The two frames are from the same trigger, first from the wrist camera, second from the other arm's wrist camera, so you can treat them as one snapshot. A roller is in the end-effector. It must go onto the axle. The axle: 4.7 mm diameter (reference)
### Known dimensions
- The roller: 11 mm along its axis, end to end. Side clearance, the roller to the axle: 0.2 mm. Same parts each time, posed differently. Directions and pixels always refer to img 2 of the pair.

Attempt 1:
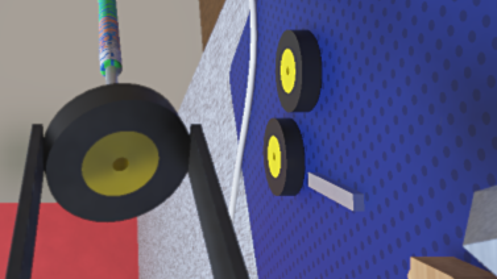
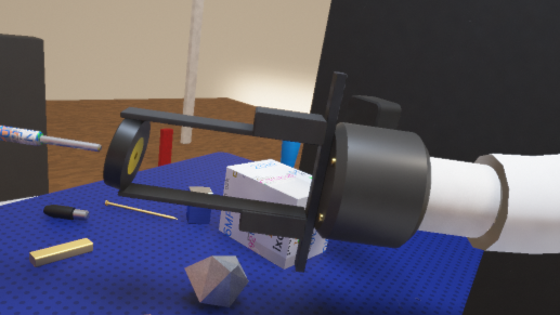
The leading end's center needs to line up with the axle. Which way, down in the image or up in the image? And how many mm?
Down, 1 mm
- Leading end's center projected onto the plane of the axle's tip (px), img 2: (100, 146)
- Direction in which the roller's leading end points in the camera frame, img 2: [-0.94, -0.35, -0.04]

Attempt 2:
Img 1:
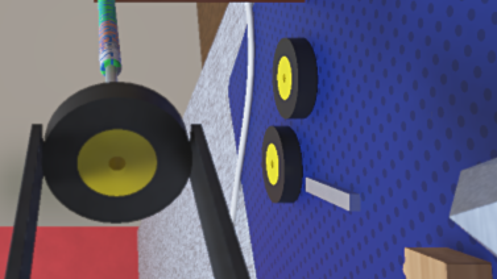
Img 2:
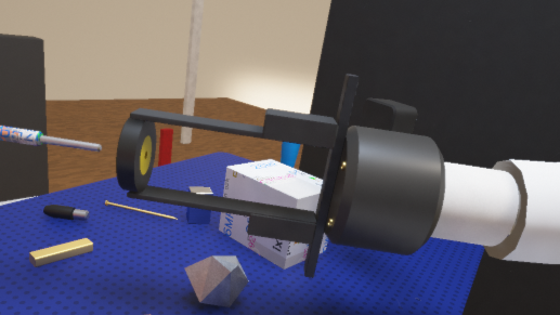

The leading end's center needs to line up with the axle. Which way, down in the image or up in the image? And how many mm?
0 mm
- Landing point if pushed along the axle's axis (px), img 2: (100, 148)
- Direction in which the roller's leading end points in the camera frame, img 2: [-0.99, -0.15, 0.03]
